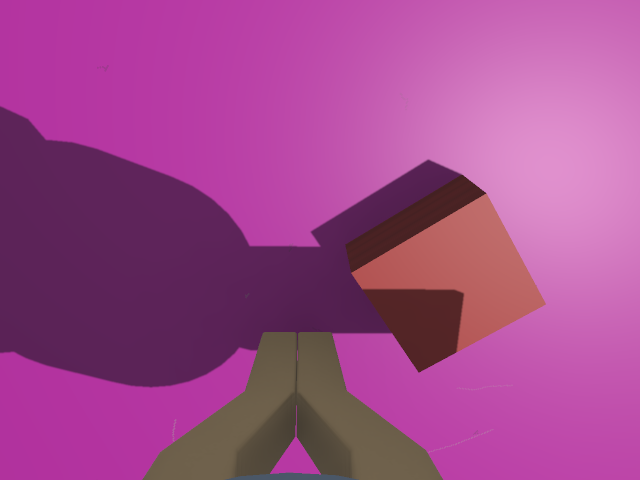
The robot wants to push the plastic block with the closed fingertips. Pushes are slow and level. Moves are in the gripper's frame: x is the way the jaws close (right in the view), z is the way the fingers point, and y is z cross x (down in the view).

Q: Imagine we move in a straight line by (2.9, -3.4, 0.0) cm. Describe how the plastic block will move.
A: It slides, and turns clockwise by about 45° (seen from above).
